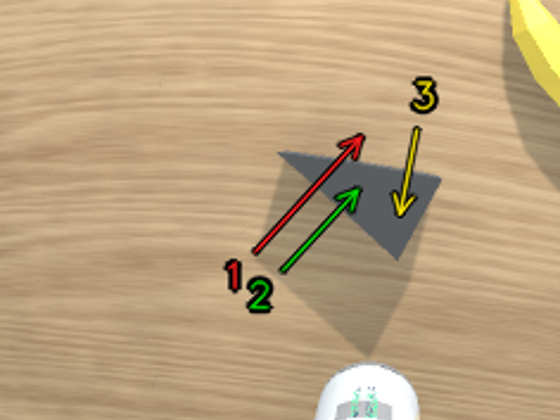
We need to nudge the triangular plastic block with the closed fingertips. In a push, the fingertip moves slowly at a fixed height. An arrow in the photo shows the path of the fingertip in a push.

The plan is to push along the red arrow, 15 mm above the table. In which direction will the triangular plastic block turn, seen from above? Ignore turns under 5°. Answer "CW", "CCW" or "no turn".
CW
